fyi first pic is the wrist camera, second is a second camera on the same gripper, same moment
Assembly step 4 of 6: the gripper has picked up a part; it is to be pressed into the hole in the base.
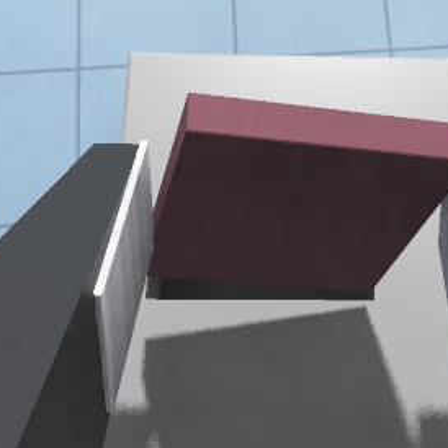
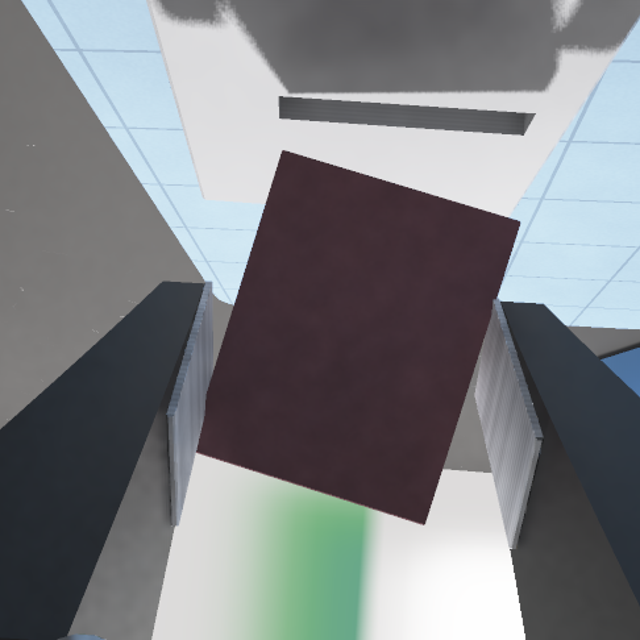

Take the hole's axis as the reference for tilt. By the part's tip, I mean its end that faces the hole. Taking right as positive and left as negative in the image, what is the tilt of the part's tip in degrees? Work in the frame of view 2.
14°
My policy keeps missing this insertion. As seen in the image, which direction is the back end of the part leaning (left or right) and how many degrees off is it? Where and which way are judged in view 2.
Left, 14 degrees
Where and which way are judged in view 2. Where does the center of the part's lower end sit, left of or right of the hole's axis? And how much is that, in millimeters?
0.1 mm right
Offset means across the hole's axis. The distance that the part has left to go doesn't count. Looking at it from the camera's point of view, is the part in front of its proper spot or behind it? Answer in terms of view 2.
front
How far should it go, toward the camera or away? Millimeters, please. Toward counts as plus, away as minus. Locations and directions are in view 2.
-1.1 mm
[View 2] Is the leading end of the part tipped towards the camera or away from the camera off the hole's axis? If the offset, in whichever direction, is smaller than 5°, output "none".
Towards
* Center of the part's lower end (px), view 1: [258, 268]
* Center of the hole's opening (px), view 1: [261, 278]
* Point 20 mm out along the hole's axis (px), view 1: [257, 247]
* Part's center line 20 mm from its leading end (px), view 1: [288, 213]
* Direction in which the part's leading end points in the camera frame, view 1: [-0.28, 0.51, 0.81]
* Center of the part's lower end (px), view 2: [399, 189]
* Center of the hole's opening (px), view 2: [403, 116]
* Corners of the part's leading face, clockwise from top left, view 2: [282, 149], [521, 221], [513, 227], [284, 158]
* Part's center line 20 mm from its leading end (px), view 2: [357, 323]
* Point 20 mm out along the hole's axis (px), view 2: [395, 248]
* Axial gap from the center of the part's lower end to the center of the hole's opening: 11.6 mm
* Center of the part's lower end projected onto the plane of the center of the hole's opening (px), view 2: [404, 112]
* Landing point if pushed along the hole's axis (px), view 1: [261, 284]
